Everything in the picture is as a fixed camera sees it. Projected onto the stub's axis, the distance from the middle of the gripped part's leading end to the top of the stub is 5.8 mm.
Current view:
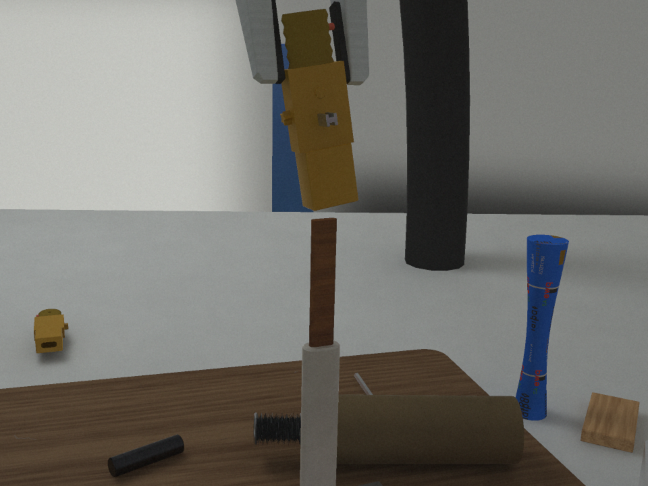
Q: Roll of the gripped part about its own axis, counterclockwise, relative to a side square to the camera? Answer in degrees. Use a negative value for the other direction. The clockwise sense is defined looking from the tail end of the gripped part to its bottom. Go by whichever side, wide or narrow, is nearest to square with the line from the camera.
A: +22
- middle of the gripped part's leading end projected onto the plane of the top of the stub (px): [330, 221]
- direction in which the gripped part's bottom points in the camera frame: [0.14, 0.95, 0.27]
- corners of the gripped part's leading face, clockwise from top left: [302, 206], [346, 196], [359, 200], [314, 211]
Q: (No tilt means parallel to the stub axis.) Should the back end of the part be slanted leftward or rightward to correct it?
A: It should be slanted rightward.
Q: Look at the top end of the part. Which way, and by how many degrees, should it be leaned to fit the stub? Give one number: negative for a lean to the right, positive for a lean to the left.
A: -9°
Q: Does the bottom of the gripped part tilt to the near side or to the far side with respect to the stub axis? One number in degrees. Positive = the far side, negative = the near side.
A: +1
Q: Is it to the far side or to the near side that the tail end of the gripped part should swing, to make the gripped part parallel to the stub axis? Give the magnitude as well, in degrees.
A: 1° to the far side
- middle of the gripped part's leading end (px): [330, 203]
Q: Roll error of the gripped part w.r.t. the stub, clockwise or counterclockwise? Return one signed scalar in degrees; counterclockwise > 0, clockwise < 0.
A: +1
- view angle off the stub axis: 77°
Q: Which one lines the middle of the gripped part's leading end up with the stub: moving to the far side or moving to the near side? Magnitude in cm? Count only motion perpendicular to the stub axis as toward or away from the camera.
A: 0.24 cm to the far side
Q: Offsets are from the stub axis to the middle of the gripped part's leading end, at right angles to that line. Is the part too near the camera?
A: Yes
